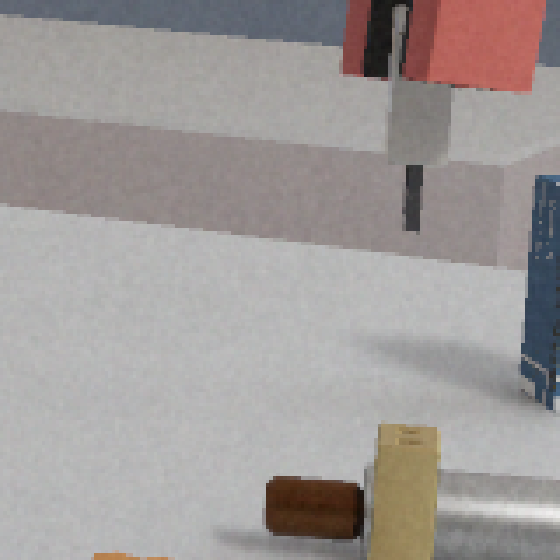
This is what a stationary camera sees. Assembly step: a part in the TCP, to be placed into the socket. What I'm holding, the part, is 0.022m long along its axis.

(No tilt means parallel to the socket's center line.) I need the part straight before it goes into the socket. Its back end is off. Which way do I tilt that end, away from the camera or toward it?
Away from the camera.
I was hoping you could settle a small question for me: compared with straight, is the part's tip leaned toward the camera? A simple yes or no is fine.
No
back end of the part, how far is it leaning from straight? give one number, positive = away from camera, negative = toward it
-9°
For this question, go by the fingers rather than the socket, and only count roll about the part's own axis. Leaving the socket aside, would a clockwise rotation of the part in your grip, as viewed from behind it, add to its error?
Yes
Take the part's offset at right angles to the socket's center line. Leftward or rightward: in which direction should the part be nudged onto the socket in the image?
Rightward
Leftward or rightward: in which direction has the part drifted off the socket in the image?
Leftward
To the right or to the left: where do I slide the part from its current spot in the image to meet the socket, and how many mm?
To the right, 1.4 mm
